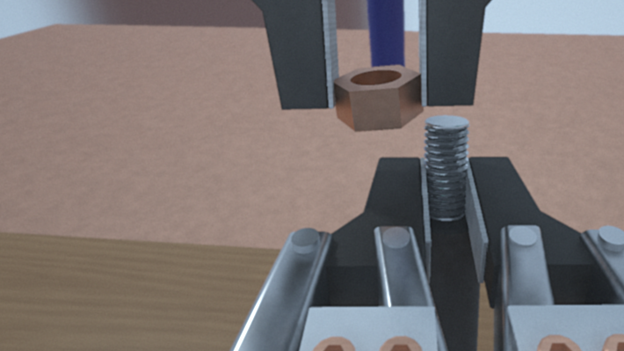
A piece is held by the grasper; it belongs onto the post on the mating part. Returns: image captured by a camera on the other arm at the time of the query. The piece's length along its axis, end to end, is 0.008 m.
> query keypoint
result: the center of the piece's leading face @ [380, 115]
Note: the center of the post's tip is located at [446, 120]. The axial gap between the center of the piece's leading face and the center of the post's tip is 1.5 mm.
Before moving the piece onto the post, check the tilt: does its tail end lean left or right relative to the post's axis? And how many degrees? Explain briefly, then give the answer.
Leading end at [380, 115]
10 mm back along its center line: [375, 70]
If it were straight, that would be at [379, 68]
The difference has a component of 3.8 px left
At about 4.88 px/mm, that's 3.8 / 4.88 = 0.8 mm
Its tail end leans asin(0.8 / 10) = 5° that way, so its leading end points right
So: left, 5°

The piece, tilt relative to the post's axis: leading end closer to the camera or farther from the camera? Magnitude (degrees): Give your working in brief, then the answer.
Leading end at [380, 115]
10 mm back along its center line: [375, 70]
If it were straight, that would be at [379, 68]
The difference has a component of 1.1 px closer to the camera
At about 0.78 px/mm, that's 1.1 / 0.78 = 1.4 mm
Its tail end leans asin(1.4 / 10) = 8° that way, so its leading end points farther from the camera
So: farther, 8°

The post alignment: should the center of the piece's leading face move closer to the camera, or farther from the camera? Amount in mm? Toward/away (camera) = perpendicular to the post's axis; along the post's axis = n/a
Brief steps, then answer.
Leading end at [380, 115], post at [446, 120]
Gap along the axis ≈ 1.5 mm
Pushed straight on, it lands at [380, 122]
Its miss has a component of 2.1 px closer to the camera
Scale that way ≈ 1.19 px/mm
Offset = 2.1 / 1.19 = 1.8 mm
So: farther, 1.8 mm

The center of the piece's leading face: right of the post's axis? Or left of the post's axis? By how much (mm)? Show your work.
Leading end at [380, 115], post at [446, 120]
Gap along the axis ≈ 1.5 mm
Pushed straight on, it lands at [380, 122]
Its miss has a component of 66.1 px left
Scale that way ≈ 4.65 px/mm
Offset = 66.1 / 4.65 = 14.2 mm
So: left, 14.2 mm
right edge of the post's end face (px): [468, 120]
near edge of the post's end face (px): [448, 126]
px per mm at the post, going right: 4.6
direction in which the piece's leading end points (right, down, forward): [0.08, 0.92, 0.39]
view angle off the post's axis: 75°
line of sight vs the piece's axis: 69°
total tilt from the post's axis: 9°
